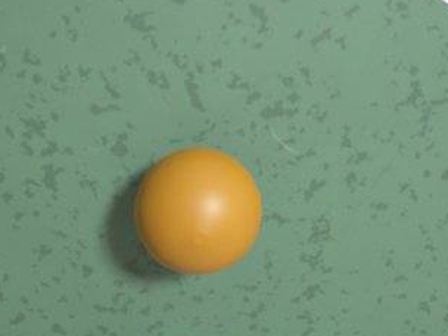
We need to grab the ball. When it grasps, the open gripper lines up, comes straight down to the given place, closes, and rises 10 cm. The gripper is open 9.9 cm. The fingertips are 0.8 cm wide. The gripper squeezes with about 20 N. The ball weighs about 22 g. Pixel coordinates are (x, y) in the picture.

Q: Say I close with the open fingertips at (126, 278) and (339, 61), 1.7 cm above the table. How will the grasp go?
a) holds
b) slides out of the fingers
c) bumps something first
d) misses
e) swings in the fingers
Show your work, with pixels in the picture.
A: Way in: clear.
The fingers overlap it by 2.5 cm from their tips.
Width at the pads: 4.0 cm
Once gripped, the pads press on it head-on.
Weight: about 22 g
Center of mass: (197, 211), 0.1 cm horizontally from the middle of where it's gripped
The pads can hold that.
Answer: a
